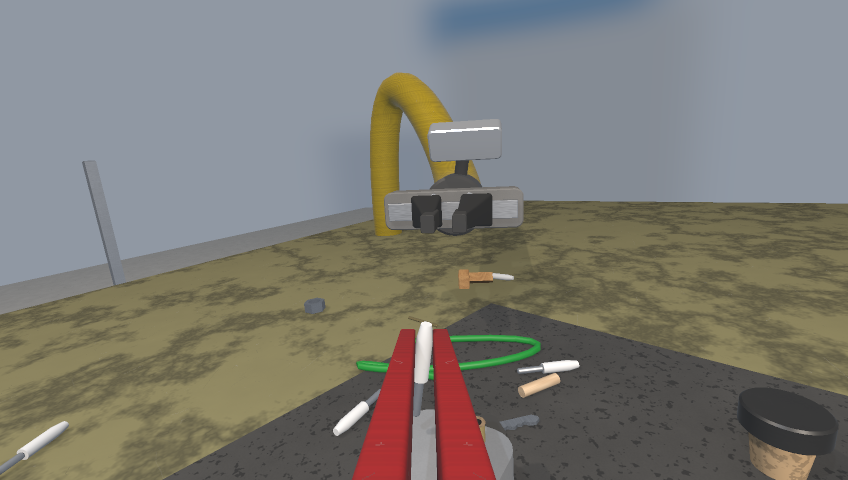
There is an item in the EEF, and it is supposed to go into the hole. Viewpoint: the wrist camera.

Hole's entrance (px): (476, 422)
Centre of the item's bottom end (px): (415, 414)
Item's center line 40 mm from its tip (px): (425, 332)
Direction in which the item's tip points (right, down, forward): [-0.11, 0.97, 0.22]
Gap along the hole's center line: 1.4 mm
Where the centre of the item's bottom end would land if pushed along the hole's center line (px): (415, 417)
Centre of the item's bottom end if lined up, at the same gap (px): (476, 419)
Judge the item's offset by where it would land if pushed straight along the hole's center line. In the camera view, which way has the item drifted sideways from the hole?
To the left
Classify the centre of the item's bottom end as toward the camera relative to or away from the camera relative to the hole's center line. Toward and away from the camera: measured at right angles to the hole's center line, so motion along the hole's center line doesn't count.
Away
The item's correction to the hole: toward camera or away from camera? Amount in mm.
Toward camera, 5.2 mm.
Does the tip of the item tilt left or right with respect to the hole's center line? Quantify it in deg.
Left, 10°
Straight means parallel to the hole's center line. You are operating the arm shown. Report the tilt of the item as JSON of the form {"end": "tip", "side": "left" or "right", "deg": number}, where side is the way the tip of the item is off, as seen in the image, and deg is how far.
{"end": "tip", "side": "left", "deg": 10}
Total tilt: 10°
